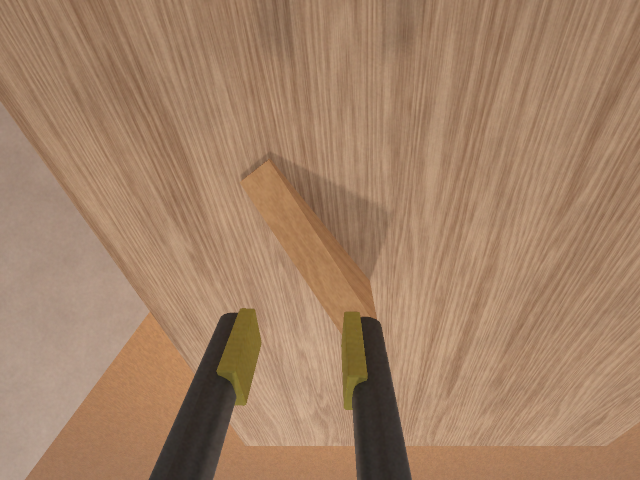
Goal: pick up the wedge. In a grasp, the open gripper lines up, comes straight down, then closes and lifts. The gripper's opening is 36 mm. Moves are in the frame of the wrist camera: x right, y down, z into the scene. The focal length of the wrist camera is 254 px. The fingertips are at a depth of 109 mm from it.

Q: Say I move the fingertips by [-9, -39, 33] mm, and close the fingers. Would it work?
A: No
